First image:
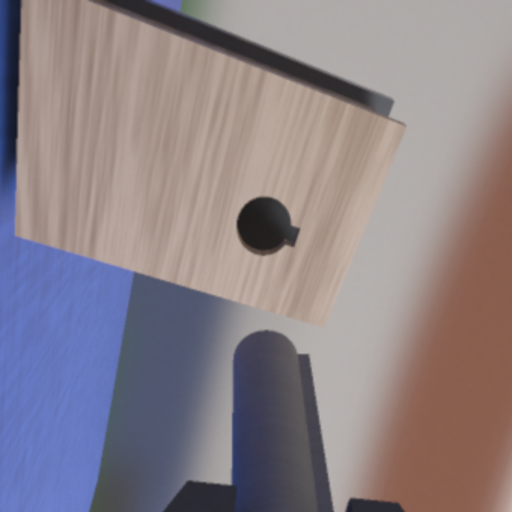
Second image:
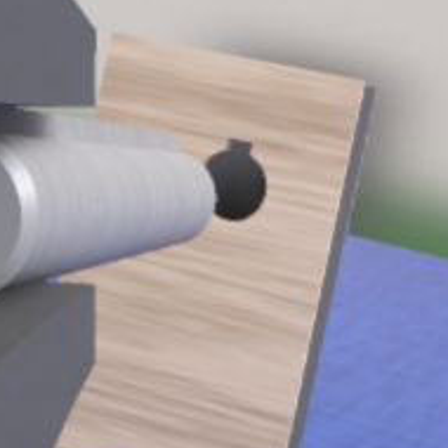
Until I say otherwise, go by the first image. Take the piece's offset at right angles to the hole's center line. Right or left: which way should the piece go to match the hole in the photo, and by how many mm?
Right, 2 mm
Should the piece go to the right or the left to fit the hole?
It should go to the right.
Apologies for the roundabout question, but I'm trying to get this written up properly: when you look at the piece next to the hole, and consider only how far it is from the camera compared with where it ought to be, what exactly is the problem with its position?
It's too far from the camera
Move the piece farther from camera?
No
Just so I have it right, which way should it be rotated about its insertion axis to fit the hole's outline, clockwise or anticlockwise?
Clockwise
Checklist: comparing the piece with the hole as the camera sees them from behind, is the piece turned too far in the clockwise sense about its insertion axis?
No
